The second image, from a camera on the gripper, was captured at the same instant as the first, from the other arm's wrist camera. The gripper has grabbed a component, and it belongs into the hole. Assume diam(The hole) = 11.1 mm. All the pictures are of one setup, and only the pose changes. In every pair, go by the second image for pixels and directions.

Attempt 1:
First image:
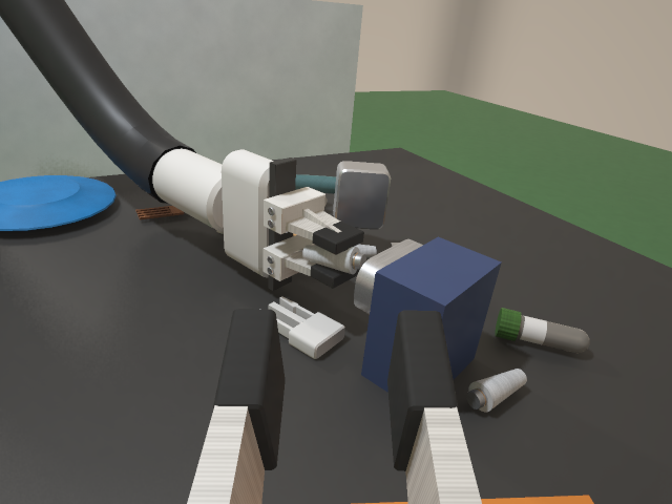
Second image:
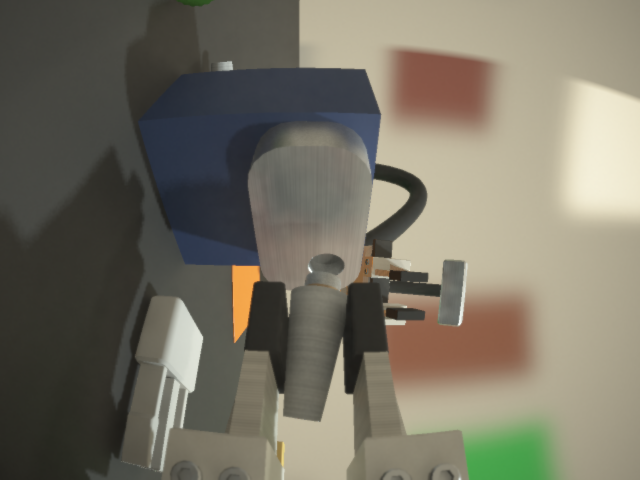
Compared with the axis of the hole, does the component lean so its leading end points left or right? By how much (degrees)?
8 deg right
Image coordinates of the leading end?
[323, 278]
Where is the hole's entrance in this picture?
[326, 265]
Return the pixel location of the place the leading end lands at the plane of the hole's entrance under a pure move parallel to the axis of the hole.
[323, 246]
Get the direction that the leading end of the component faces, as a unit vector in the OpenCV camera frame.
[0.14, -0.86, 0.49]

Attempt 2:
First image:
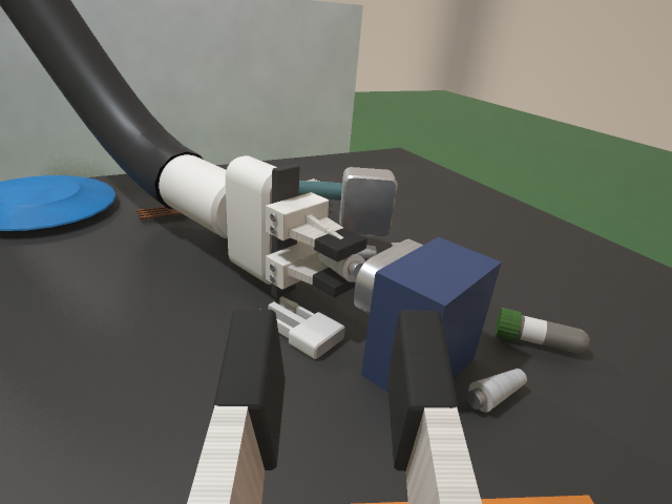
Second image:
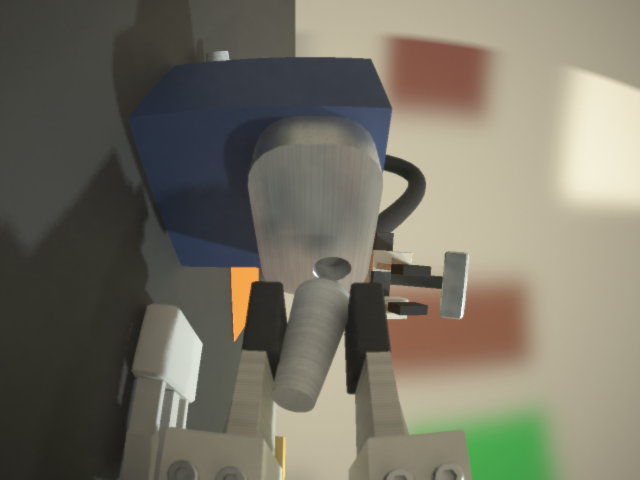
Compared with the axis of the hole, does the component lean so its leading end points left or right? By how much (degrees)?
11 deg right
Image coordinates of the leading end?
[326, 289]
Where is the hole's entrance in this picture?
[332, 269]
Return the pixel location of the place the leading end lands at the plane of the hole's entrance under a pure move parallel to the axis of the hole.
[326, 269]
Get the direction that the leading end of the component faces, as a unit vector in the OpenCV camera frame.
[0.20, -0.50, 0.84]

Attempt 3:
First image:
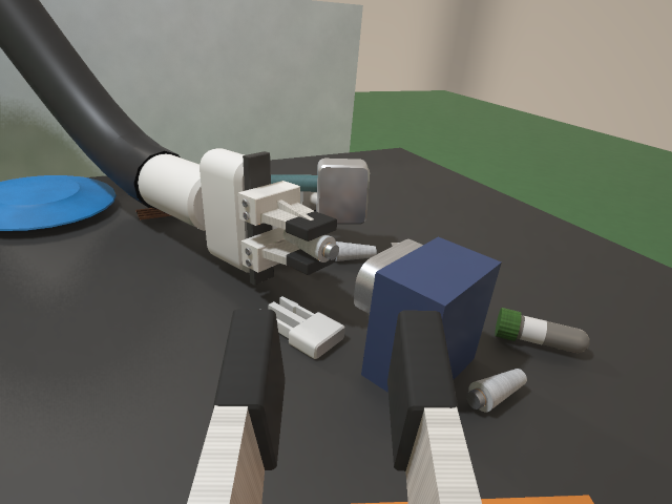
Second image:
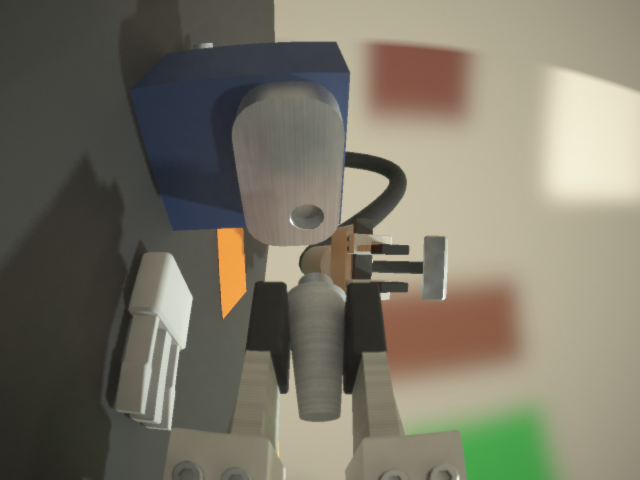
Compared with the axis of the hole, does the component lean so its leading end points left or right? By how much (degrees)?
2 deg right
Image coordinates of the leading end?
[315, 282]
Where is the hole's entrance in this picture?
[307, 217]
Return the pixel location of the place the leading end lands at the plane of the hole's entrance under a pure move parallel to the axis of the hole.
[310, 215]
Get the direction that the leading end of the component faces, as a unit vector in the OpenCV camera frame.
[-0.03, -0.73, 0.68]
